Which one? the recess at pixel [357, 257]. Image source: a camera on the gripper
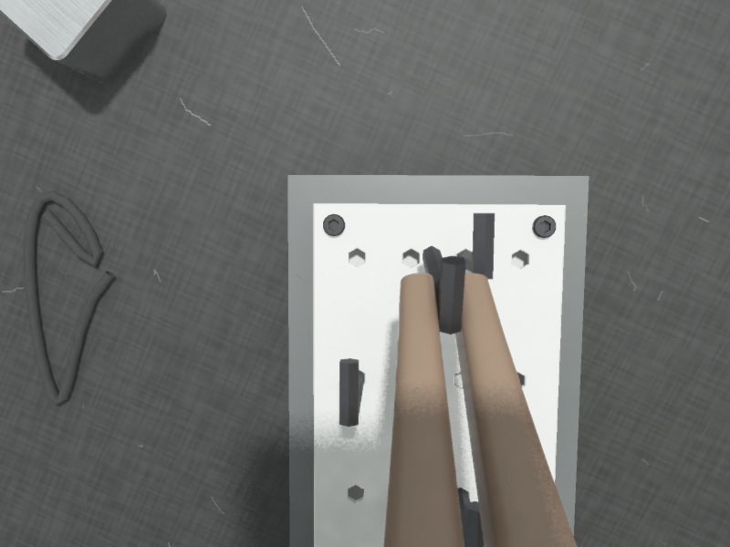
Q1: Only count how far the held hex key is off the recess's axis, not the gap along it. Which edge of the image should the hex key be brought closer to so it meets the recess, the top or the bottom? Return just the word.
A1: bottom

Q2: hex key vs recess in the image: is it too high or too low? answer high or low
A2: high

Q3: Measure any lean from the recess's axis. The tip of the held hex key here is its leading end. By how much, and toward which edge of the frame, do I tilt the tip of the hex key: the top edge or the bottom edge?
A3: 18° toward the bottom edge

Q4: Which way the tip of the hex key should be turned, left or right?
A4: It should be turned to the right.

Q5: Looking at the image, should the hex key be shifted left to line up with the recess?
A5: Yes
